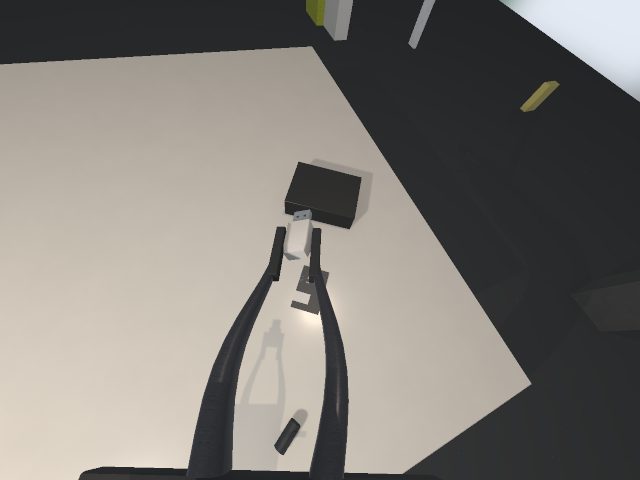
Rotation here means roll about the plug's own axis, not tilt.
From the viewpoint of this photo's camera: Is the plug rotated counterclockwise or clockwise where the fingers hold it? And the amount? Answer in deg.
18 deg counterclockwise

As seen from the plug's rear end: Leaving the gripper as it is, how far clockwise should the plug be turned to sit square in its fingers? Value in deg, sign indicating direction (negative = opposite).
18

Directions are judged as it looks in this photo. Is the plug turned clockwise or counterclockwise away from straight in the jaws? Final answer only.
counterclockwise
